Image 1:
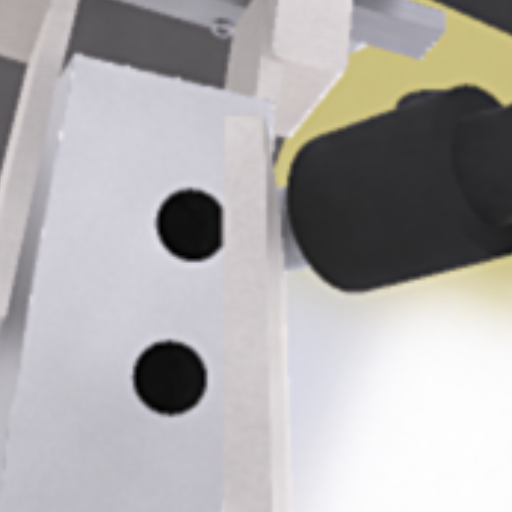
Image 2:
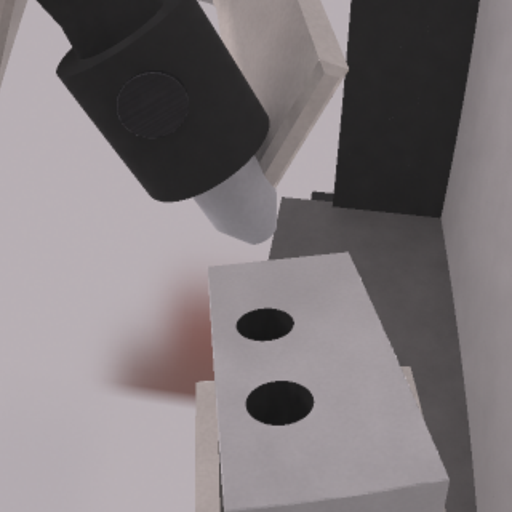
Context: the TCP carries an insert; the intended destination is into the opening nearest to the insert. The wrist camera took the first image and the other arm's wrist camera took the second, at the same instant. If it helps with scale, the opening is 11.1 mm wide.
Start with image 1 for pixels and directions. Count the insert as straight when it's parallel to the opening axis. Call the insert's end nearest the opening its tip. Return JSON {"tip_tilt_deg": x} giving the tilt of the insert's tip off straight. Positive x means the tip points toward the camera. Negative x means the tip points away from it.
{"tip_tilt_deg": 27}
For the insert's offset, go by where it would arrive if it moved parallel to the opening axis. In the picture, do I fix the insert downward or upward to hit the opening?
Fix it upward in the picture.
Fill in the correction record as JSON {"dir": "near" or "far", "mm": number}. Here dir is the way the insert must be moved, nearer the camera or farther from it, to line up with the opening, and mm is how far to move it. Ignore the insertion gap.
{"dir": "far", "mm": 2.8}
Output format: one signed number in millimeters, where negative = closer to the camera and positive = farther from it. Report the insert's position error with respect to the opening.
-2.8
